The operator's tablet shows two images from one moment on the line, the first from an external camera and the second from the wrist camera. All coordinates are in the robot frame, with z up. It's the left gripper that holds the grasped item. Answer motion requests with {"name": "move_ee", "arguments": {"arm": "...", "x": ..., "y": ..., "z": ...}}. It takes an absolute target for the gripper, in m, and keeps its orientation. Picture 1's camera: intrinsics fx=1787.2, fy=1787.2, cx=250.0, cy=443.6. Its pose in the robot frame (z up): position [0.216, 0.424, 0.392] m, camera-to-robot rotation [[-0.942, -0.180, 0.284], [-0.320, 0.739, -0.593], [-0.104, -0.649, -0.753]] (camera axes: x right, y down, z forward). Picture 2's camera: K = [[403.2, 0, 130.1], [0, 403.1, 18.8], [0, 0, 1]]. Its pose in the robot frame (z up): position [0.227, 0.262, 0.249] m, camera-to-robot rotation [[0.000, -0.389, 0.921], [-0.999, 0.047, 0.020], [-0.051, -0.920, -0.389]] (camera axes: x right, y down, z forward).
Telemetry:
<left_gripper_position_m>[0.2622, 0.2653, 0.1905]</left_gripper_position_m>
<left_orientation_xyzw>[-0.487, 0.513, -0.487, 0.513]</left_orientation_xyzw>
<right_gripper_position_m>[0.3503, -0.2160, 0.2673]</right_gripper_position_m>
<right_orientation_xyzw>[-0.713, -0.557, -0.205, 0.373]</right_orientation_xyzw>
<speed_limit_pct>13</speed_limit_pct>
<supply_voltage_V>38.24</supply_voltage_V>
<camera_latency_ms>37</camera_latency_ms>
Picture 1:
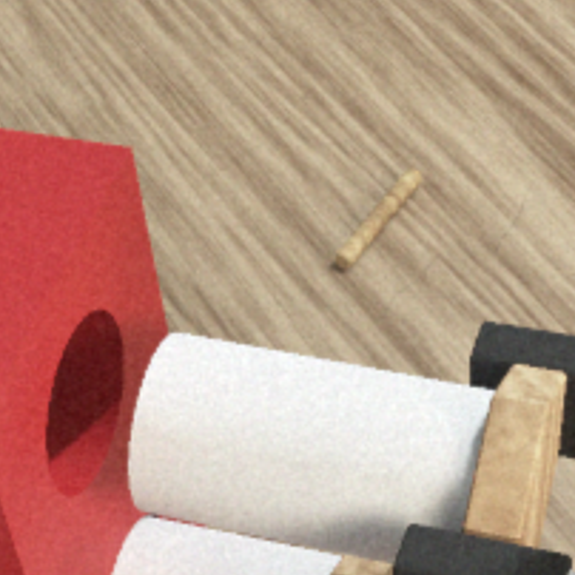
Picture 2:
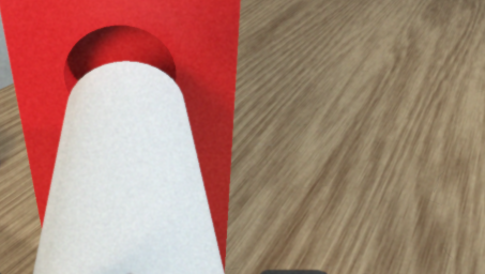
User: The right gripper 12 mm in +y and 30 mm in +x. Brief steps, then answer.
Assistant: Now at [0.3503, -0.2160, 0.2673]
Move by [0.0300, 0.0120, 0.0000]
x: 0.3503 + 0.0300 = 0.3803
y: -0.2160 + 0.0120 = -0.2040
z: 0.2673 + 0.0000 = 0.2673
Final answer: {"name": "move_ee", "arguments": {"arm": "right", "x": 0.3803, "y": -0.2040, "z": 0.2673}}
